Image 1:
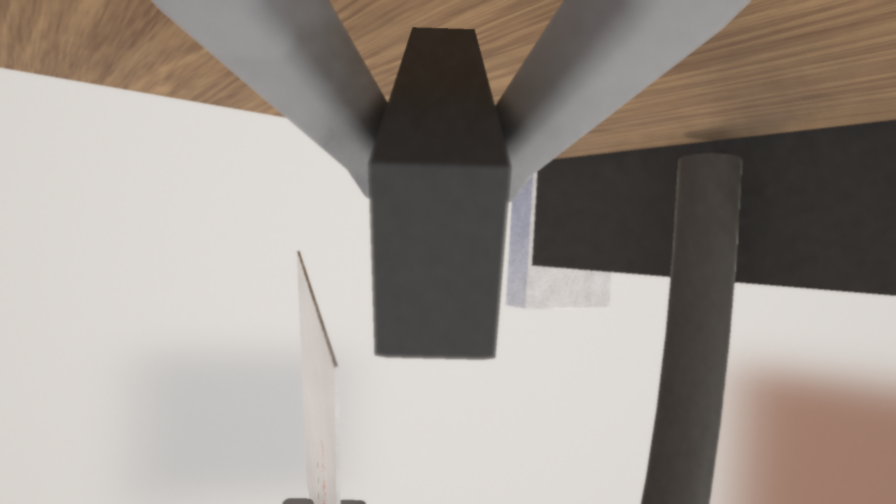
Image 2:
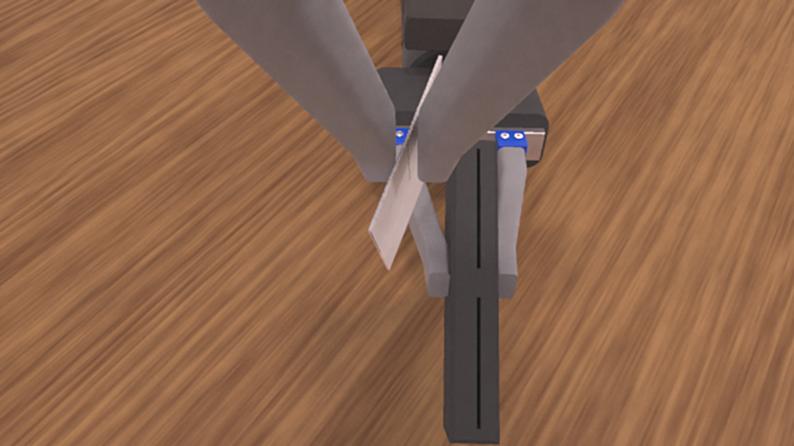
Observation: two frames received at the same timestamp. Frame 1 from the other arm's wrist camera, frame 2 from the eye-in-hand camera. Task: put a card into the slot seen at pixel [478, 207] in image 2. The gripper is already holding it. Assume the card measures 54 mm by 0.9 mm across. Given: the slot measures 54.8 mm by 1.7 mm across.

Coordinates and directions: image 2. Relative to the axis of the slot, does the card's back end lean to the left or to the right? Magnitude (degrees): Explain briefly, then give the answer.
Tip at (411, 211)
50 mm back along its center line: (408, 177)
If it were straight, that would be at (414, 183)
The difference has a component of 5.4 px to the left
At about 2.97 px/mm, that's 5.4 / 2.97 = 1.8 mm
Its back end leans asin(1.8 / 50) = 2° that way, so its tip points to the right
Final answer: Left, 2°
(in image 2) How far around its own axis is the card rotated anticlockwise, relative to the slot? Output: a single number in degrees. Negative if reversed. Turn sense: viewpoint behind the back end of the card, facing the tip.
-20
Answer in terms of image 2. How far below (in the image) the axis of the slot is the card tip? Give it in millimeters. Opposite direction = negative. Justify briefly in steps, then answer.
Tip at (411, 211), slot at (478, 207)
Gap along the axis ≈ 10.4 mm
Pushed straight in, it lands at (411, 215)
Its miss has a component of 8.0 px toward the bottom of the picture
Scale that way ≈ 2.2 px/mm
Offset = 8.0 / 2.2 = 3.6 mm
Final answer: 3.6
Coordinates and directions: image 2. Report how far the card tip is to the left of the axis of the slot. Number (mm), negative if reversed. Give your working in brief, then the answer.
Tip at (411, 211), slot at (478, 207)
Gap along the axis ≈ 10.4 mm
Pushed straight in, it lands at (411, 215)
Its miss has a component of 67.8 px to the left
Scale that way ≈ 2.24 px/mm
Offset = 67.8 / 2.24 = 30.3 mm
Final answer: 30.3
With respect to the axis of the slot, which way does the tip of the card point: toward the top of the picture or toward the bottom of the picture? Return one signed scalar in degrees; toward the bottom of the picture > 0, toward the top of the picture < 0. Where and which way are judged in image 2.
2
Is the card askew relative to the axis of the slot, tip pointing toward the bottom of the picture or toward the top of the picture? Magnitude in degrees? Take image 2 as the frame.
Down, 2°
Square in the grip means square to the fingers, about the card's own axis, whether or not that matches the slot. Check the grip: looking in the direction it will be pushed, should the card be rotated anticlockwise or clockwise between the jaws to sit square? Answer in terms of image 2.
It should be rotated anticlockwise between the jaws.
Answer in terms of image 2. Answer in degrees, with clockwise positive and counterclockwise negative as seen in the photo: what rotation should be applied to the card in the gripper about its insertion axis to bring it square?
-20°
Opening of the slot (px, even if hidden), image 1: (444, 274)
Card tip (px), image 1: (314, 299)
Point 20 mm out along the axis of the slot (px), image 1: (441, 347)
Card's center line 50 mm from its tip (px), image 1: (319, 459)
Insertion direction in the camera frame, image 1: [0.03, -0.88, -0.47]
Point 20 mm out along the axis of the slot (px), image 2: (485, 198)
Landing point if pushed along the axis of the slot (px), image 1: (311, 261)
